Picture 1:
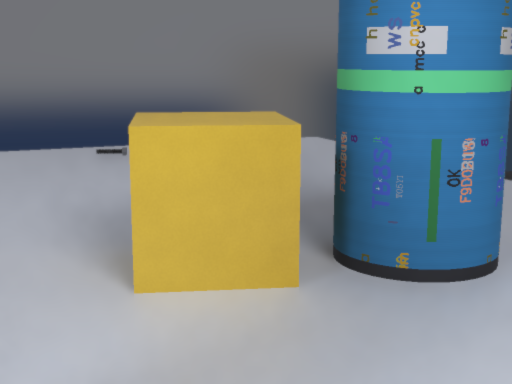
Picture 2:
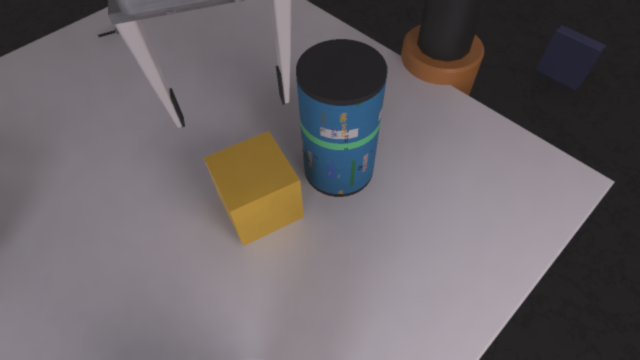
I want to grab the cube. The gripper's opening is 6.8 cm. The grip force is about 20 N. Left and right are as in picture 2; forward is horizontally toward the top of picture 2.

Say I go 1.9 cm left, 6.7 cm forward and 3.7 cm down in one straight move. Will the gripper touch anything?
No
